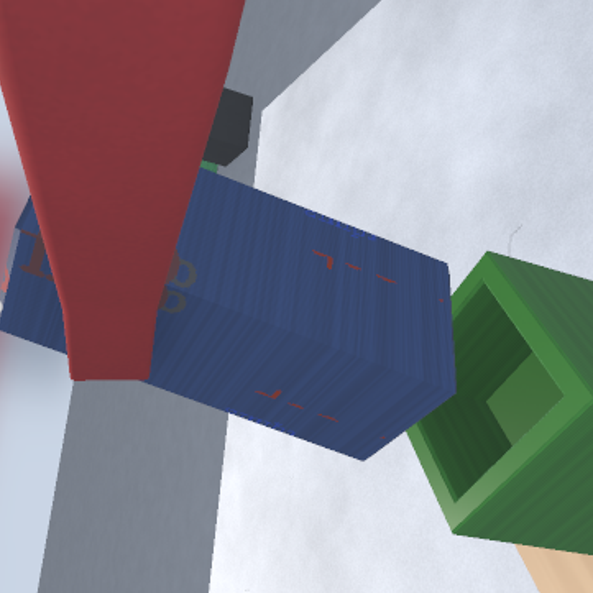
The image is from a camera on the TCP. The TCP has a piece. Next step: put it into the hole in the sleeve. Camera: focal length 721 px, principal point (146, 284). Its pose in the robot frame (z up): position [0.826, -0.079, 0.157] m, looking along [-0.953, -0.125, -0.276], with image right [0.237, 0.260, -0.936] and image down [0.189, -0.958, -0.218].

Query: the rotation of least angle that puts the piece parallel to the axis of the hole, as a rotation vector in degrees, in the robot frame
[6, 12, 0]
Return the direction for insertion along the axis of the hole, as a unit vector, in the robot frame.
[0.00, 0.00, -1.00]
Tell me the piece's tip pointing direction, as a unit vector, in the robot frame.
[0.21, -0.10, -0.97]
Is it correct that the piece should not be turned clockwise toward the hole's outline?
Yes
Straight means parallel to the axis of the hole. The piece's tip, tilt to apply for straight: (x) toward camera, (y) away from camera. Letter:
y
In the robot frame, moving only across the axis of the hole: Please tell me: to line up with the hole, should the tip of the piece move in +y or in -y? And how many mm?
1 mm -y
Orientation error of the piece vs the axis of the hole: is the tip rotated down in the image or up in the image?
Down
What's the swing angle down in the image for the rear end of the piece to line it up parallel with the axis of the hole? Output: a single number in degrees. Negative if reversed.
7.7
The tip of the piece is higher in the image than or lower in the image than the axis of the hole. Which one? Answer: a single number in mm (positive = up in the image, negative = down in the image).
2
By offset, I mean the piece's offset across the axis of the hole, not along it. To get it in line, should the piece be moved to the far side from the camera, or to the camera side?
To the camera side, 2 mm.
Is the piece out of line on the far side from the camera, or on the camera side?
On the far side from the camera, 2 mm.
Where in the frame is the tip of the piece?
(410, 366)
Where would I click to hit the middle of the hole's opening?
(468, 388)
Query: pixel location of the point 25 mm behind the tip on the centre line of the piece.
(289, 320)
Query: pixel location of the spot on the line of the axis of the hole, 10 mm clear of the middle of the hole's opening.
(425, 378)
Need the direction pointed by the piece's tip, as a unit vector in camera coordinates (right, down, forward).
[0.93, 0.35, 0.08]
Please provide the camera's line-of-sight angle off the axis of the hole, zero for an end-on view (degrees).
48.9
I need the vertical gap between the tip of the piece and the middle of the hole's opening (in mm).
12
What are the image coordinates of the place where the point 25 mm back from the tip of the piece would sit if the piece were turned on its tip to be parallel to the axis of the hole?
(294, 340)
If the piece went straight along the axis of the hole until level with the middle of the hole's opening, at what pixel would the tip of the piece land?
(461, 377)
